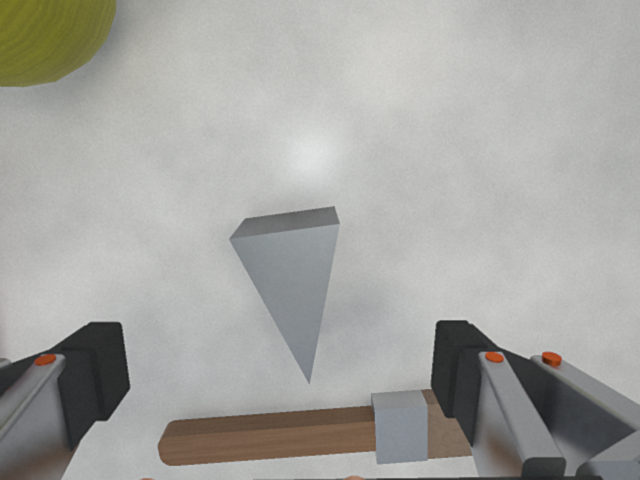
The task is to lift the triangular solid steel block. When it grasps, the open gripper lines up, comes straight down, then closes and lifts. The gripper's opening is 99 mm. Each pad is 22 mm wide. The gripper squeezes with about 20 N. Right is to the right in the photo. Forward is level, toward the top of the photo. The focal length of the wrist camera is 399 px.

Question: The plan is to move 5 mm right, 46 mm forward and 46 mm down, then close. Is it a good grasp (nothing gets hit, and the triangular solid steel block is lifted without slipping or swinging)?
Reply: No.
